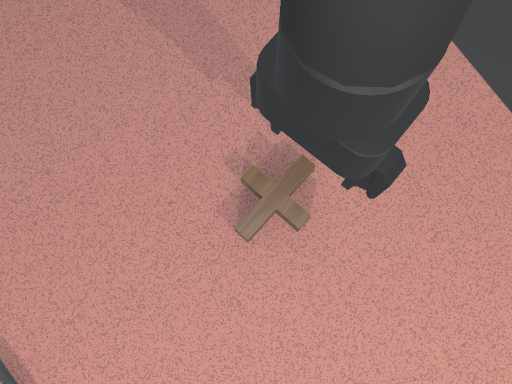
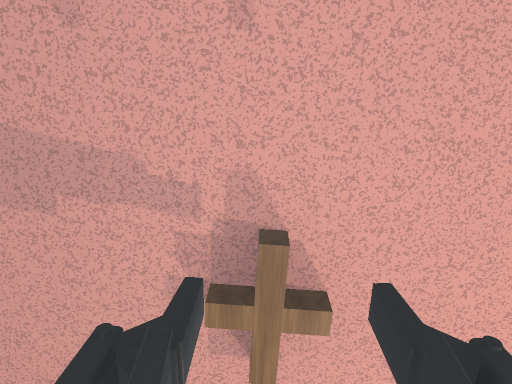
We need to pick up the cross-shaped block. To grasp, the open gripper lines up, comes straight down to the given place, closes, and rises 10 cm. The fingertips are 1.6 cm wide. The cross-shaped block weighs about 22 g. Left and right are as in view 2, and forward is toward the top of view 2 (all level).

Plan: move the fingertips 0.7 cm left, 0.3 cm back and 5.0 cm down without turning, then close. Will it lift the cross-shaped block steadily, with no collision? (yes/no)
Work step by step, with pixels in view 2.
Open fingertips: (207, 244) and (327, 247)
Their height above the table: 0.7 cm
Way in: clear.
The fingers overlap it by 1.1 cm from their tips.
Width at the pads: 1.4 cm
Once gripped, the pads press on it head-on.
Weight: about 22 g
Center of mass: (267, 308), 3.7 cm horizontally from the middle of where it's gripped
The pads can hold that.
Answer: yes
